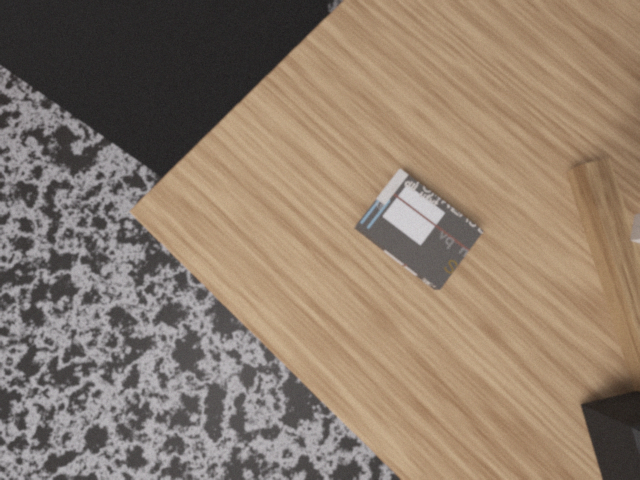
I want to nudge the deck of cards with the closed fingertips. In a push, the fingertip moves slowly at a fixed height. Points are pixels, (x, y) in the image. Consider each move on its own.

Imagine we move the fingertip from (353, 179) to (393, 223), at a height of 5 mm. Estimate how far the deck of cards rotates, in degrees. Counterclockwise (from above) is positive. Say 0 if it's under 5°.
14

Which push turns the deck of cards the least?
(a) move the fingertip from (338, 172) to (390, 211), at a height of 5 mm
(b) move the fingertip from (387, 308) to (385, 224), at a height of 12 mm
(a)

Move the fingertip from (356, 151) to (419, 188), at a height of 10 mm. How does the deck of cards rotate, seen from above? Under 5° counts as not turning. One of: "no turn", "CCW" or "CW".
CW

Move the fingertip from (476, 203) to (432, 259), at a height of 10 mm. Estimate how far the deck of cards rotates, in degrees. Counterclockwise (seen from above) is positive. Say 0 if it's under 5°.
-44

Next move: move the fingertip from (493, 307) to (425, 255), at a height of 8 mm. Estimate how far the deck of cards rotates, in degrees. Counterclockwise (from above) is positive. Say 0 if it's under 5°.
-8

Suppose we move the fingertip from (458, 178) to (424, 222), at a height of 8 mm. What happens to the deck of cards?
It slides along with almost no turn.
